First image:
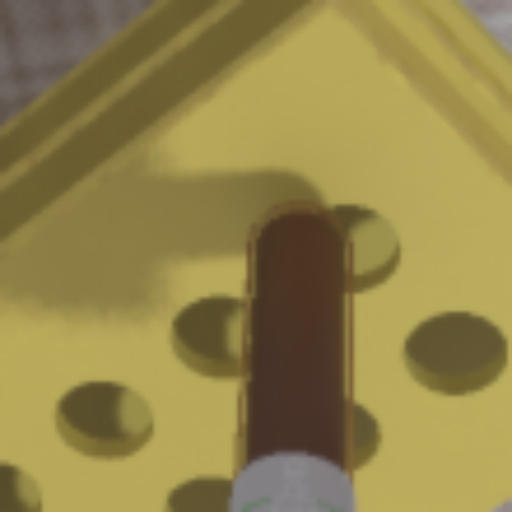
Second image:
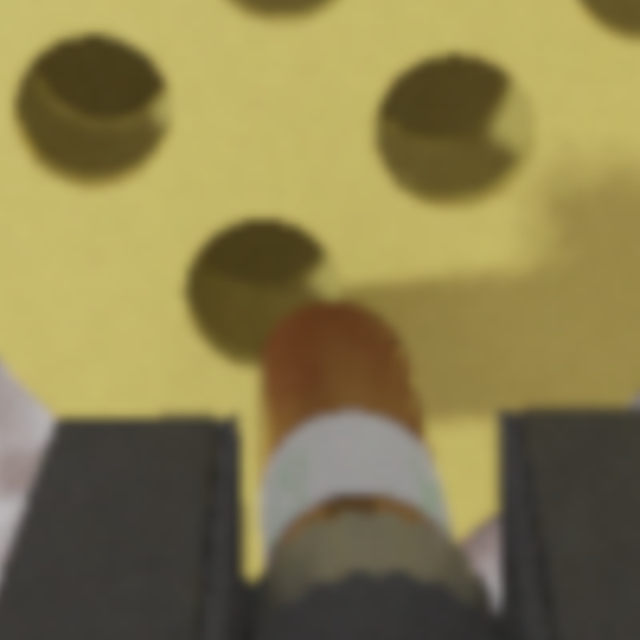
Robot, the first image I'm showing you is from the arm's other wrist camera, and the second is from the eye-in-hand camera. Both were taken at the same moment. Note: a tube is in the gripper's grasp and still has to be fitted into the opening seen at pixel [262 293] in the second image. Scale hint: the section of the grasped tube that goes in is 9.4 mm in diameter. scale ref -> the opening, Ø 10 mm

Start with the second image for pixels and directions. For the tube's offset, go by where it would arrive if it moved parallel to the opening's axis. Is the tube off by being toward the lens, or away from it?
Away from the lens, 4 mm.

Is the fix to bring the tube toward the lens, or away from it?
Toward the lens, 4 mm.

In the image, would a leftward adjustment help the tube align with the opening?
Yes

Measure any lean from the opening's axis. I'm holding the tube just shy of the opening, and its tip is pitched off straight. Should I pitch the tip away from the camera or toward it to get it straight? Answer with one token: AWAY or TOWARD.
TOWARD
